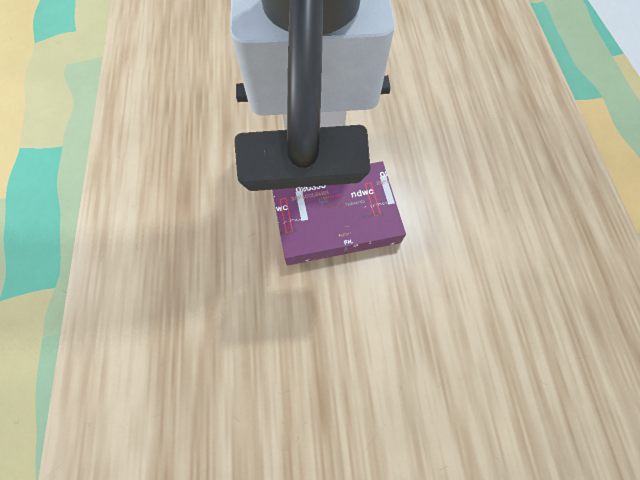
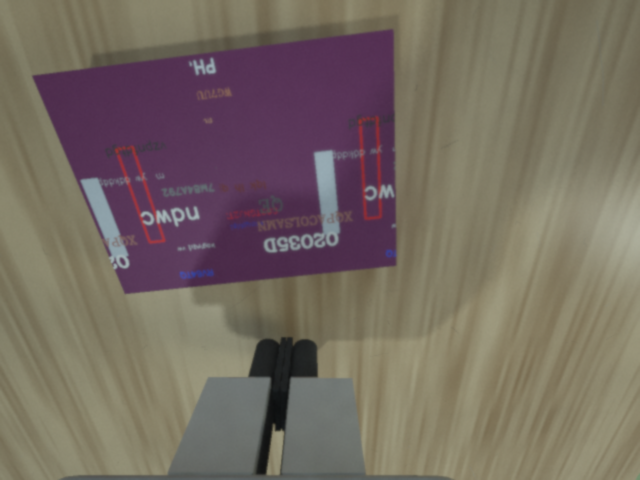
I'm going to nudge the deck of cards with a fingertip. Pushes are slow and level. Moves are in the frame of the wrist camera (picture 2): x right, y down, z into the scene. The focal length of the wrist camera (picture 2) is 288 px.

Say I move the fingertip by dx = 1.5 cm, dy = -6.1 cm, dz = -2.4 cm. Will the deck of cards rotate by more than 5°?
Yes.
